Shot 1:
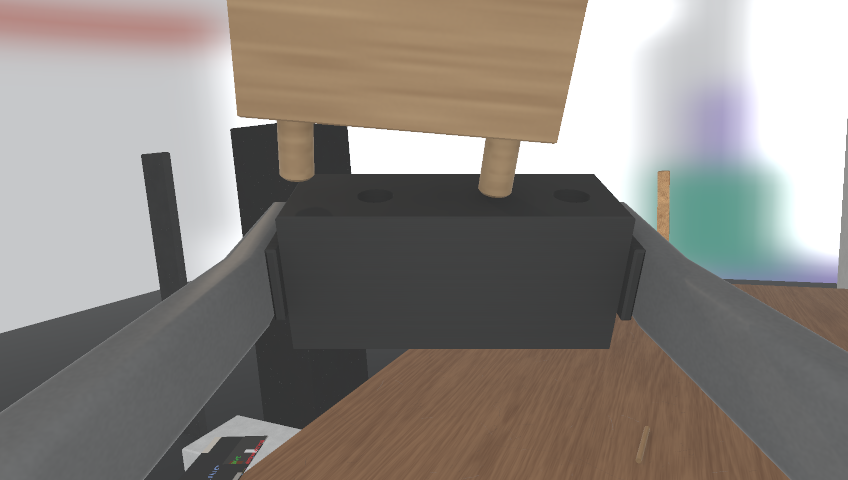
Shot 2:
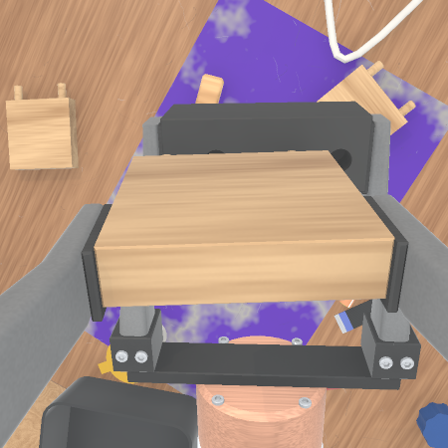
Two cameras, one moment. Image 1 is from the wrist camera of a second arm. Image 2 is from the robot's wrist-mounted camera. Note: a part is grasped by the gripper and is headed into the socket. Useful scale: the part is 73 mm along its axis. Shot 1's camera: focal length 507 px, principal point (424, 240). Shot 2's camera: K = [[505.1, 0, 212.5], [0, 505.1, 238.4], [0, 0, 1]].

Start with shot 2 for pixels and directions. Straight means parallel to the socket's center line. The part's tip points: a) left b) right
a

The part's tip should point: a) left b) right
b

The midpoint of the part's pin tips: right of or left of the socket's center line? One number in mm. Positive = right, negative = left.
-15.8

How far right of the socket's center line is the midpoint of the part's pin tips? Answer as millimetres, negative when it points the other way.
-15.8

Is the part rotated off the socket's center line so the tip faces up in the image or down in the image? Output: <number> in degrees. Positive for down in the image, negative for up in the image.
-2
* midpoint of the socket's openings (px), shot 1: (473, 195)
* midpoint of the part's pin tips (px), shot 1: (396, 184)
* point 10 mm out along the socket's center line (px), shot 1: (475, 148)
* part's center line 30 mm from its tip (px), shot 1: (406, 27)
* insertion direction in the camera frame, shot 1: [0.00, 0.90, 0.44]
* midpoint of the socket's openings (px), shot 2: (277, 160)
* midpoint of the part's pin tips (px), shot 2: (229, 161)
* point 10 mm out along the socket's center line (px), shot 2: (278, 169)
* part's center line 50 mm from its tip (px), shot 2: (237, 225)
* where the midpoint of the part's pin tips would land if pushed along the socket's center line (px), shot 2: (229, 160)
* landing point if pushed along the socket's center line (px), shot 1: (396, 195)
